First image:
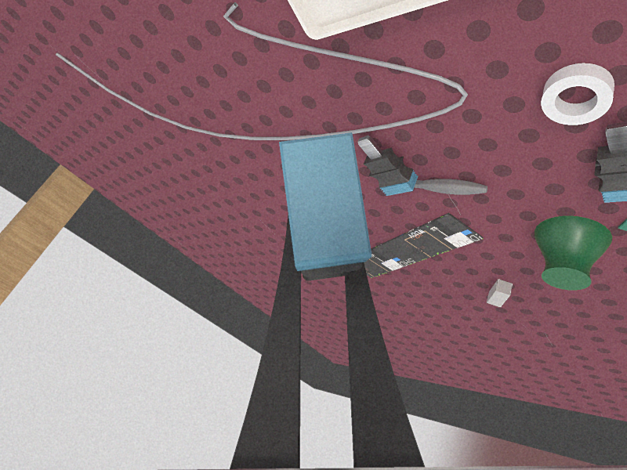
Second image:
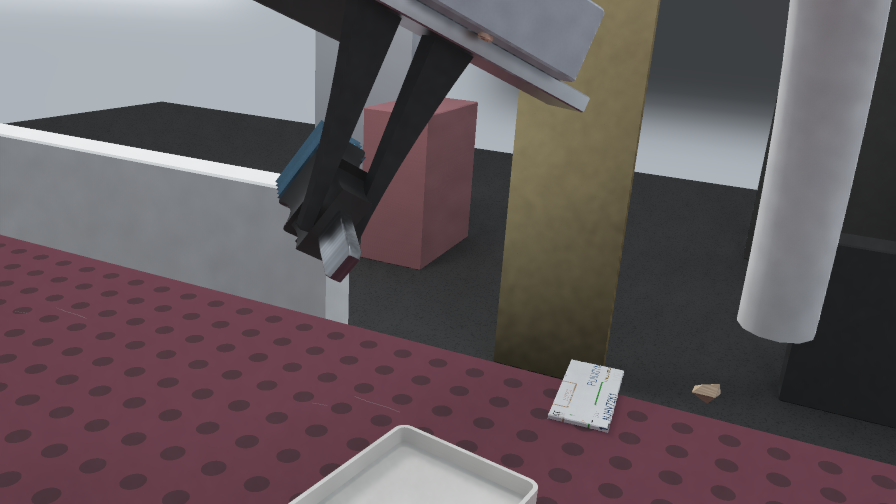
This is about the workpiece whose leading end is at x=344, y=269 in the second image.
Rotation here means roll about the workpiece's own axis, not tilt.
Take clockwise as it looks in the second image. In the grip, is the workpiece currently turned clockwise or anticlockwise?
clockwise
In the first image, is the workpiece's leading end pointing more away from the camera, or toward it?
away
